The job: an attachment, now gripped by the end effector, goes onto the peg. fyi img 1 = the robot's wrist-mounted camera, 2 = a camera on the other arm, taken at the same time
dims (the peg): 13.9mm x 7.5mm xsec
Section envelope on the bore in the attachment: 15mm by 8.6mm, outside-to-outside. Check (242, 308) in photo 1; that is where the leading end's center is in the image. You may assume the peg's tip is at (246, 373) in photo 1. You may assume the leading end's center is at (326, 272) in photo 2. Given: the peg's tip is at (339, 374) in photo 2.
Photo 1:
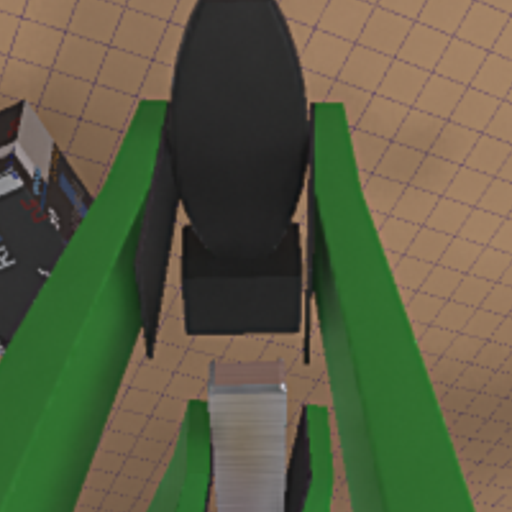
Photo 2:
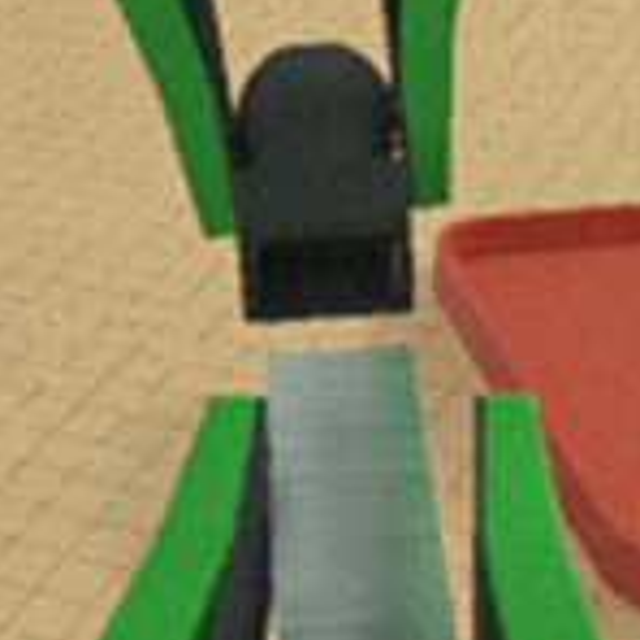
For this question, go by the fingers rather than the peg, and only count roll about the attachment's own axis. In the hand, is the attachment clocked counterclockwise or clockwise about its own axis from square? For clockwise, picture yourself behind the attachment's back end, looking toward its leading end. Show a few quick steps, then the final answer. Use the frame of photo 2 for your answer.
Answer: Across its leading end, its midline runs from (239, 278) to (414, 266)
Square in the fingers, that would run from (239, 284) to (414, 260)
So it's rolled about 5° counterclockwise
Final answer: Counterclockwise

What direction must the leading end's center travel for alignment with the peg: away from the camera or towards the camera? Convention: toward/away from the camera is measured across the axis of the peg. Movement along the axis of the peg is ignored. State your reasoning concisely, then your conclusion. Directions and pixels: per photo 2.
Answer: Photo 2: leading end at (326, 272), peg at (339, 374)
Photo 1: leading end at (242, 308), peg at (246, 373)
Let g be the gap along the axis, d the offset away from photo 2's camera, and s the offset to the right in photo 2
s ≈ -0.3 mm
In photo 2 it looks 10.9 mm out along the axis: 0.56 g - 0.83 d = 10.9
In photo 1 it looks 10.7 mm out along the axis: 0.63 g + 0.77 d - 0.03 s = 10.7
Solving: g = 18.1 mm, d = -0.9 mm
Final answer: Away

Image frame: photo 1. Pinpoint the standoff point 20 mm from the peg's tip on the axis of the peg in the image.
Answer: (244, 295)

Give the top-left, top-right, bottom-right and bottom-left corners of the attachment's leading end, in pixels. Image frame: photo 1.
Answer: (186, 282), (297, 280), (301, 334), (184, 337)

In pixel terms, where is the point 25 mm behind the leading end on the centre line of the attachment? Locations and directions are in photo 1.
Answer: (240, 191)

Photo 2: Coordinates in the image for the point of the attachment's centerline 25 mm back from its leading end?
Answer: (319, 164)

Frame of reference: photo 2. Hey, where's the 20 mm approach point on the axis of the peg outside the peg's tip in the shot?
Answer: (329, 269)

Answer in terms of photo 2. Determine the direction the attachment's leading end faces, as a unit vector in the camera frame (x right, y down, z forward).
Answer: [0.08, 0.64, -0.77]

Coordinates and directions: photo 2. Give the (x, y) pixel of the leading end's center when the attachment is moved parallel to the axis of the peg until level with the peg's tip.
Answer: (335, 367)

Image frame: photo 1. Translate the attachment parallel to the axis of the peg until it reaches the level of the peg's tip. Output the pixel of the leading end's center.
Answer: (244, 377)
